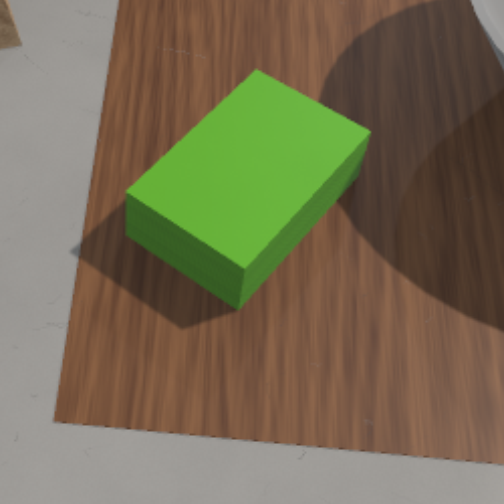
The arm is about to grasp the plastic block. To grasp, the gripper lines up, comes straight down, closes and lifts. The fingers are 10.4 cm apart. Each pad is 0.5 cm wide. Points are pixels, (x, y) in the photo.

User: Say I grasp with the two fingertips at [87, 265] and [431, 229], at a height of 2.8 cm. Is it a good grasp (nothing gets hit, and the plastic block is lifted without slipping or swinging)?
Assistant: No.
